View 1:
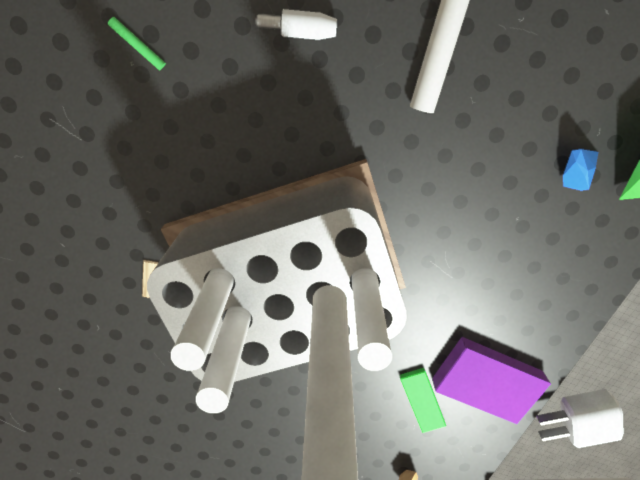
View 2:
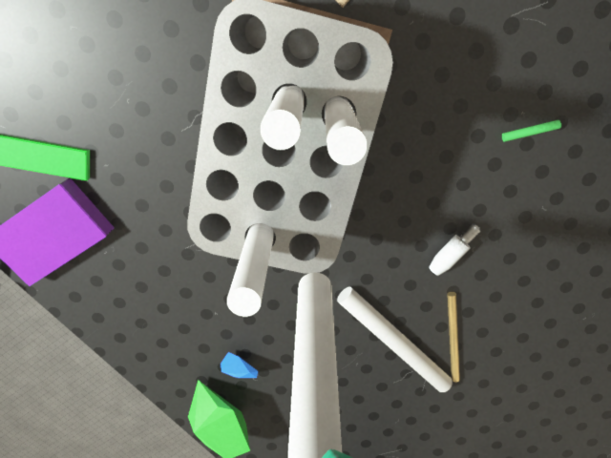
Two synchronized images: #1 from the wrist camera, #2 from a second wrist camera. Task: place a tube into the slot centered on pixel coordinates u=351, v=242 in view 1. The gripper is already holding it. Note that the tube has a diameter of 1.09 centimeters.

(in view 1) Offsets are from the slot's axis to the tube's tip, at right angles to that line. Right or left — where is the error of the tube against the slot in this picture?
Left

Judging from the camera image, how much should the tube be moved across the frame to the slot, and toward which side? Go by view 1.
9 mm toward the right
